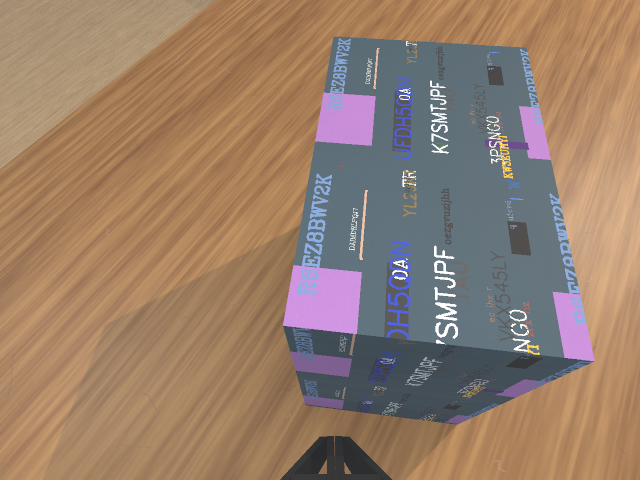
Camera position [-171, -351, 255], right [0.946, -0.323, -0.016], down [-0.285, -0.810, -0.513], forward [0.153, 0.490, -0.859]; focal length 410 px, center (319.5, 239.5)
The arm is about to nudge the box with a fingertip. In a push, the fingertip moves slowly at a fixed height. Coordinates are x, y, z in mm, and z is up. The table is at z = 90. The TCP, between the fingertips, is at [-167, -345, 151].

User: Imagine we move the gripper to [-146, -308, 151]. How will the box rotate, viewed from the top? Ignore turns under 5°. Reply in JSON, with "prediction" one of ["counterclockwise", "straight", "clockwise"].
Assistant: {"prediction": "clockwise"}
